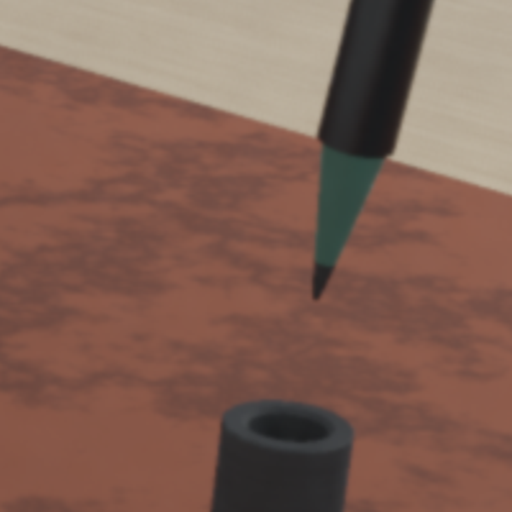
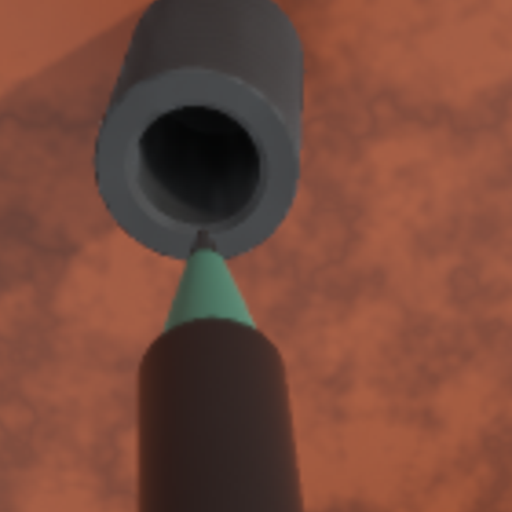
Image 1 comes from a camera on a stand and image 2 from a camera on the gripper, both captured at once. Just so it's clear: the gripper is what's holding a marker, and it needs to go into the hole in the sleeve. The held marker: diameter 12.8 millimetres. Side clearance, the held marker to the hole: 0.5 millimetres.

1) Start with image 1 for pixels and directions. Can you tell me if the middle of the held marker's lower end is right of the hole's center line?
yes
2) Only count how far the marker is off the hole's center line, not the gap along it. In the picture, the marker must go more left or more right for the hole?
More left
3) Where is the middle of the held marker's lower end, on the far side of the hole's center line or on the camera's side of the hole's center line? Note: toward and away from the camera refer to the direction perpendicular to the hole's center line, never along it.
far side
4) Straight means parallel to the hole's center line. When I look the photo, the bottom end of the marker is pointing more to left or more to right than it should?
left
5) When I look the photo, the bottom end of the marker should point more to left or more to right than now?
right
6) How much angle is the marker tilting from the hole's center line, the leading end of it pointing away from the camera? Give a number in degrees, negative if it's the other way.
+3.6
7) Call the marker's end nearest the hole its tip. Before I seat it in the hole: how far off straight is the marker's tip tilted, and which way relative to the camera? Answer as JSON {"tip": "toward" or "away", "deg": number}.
{"tip": "away", "deg": 3.6}
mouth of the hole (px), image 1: (288, 424)
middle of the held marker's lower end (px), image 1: (315, 299)
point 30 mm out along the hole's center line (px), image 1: (310, 253)
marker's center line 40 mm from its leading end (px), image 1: (374, 68)
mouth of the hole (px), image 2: (196, 169)
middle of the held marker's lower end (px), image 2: (203, 235)
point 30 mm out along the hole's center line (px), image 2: (175, 278)
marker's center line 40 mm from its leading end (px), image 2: (217, 464)
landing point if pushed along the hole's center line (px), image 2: (215, 159)
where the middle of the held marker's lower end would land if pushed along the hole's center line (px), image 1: (299, 421)
